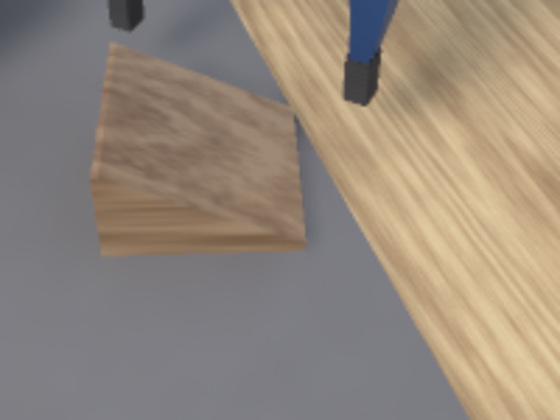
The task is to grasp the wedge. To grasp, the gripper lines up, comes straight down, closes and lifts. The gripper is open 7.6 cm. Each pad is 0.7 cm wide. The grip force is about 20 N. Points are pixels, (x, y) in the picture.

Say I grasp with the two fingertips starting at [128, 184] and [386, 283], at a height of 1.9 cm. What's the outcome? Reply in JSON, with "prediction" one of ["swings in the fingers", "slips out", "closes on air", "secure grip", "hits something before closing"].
{"prediction": "hits something before closing"}
